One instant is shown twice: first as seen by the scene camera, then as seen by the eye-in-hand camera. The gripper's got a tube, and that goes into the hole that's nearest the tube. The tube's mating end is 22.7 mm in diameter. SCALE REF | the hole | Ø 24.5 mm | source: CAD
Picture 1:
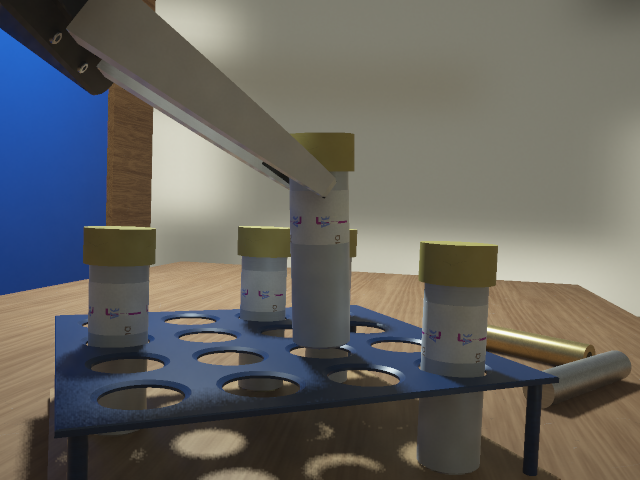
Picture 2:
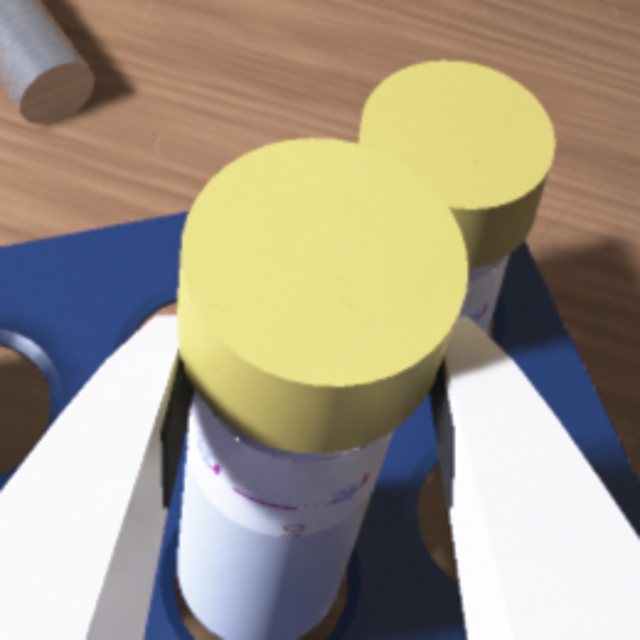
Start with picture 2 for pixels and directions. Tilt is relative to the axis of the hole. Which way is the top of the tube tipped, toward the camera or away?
toward
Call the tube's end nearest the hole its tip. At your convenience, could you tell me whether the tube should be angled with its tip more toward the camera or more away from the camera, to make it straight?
Toward
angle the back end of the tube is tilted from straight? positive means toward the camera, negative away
+3°
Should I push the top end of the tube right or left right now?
Left
